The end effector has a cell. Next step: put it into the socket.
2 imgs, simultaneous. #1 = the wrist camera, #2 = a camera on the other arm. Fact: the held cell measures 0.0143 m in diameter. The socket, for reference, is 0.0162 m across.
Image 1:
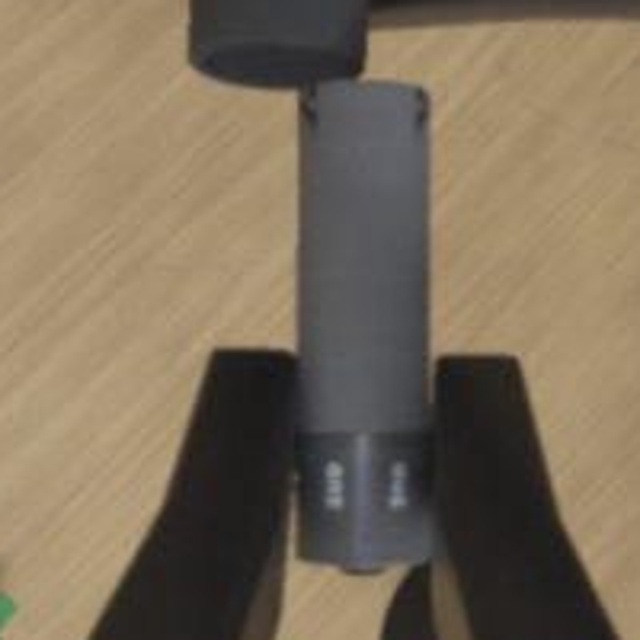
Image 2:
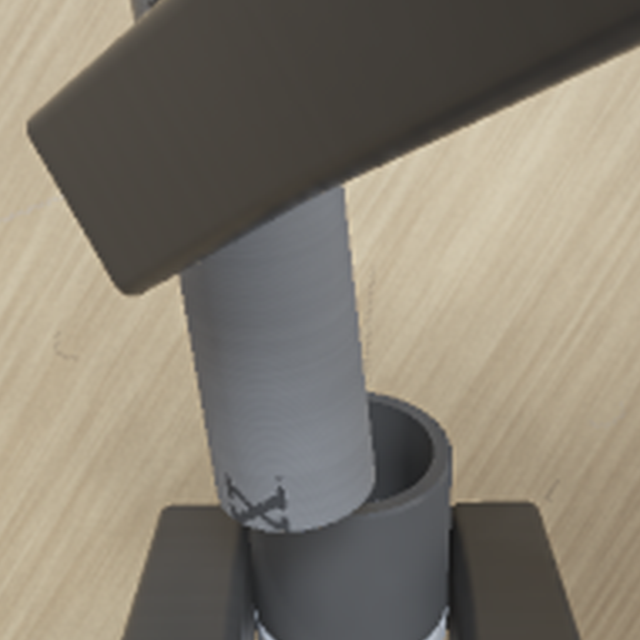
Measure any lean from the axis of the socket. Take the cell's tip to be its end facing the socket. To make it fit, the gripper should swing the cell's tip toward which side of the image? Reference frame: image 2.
Left
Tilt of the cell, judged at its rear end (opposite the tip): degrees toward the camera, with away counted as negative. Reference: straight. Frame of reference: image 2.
-2.6°
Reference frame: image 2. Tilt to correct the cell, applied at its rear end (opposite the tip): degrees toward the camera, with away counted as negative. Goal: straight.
2.6°
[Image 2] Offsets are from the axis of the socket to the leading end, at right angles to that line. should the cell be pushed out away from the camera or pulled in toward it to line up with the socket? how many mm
pushed out away from the camera, 8.6 mm
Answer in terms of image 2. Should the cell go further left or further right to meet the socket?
right
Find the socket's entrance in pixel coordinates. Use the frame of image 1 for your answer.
[276, 67]
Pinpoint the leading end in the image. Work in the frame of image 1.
[363, 90]
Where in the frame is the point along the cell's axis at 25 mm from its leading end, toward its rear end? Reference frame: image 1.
[363, 322]
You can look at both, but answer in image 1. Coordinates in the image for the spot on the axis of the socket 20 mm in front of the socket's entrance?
[269, 247]
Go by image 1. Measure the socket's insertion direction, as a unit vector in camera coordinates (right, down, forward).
[0.02, -0.98, 0.19]
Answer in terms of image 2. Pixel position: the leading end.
[296, 484]
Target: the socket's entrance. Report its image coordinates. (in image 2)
[349, 449]
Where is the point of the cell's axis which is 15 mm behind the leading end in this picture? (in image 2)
[276, 344]
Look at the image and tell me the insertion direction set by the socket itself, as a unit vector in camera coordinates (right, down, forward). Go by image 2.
[0.00, 0.81, 0.59]
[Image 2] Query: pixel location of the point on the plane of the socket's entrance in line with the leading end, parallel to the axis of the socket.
[297, 509]
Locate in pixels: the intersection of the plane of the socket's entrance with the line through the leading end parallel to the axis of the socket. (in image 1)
[364, 64]
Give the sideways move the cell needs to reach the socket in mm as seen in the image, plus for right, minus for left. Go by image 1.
-9.6 mm
